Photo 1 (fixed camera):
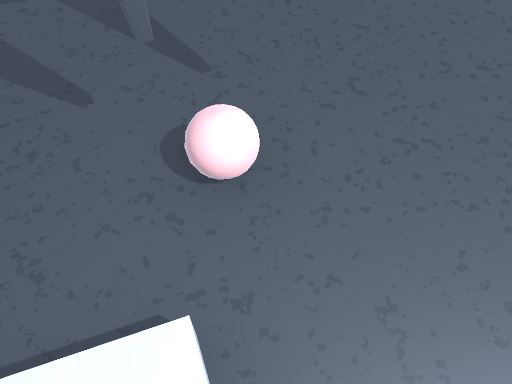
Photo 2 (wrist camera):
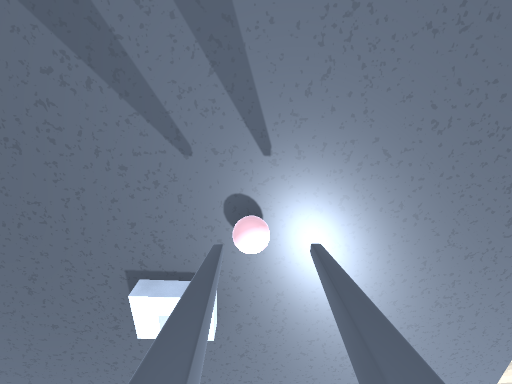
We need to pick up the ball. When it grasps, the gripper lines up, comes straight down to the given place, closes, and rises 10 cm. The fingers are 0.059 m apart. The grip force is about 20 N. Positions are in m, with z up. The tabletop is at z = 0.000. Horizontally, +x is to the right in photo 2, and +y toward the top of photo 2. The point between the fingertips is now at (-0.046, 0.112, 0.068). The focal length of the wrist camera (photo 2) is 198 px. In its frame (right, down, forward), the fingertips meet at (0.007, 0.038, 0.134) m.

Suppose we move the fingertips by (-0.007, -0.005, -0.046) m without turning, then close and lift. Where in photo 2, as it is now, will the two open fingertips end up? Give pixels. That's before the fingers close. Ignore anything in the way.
(222, 221) and (287, 220)

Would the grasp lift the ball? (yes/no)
no

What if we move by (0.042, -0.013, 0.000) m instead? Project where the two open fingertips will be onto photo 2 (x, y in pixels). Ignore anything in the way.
(284, 263) and (367, 262)

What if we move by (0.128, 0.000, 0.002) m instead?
(412, 248) and (498, 247)

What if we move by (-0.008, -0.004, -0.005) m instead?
(212, 248) and (296, 247)

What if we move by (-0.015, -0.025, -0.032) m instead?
(213, 250) and (280, 249)

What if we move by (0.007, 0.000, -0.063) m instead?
(239, 207) and (299, 207)

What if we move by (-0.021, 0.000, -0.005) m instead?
(194, 244) and (279, 243)

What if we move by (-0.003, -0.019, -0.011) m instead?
(222, 260) and (299, 259)
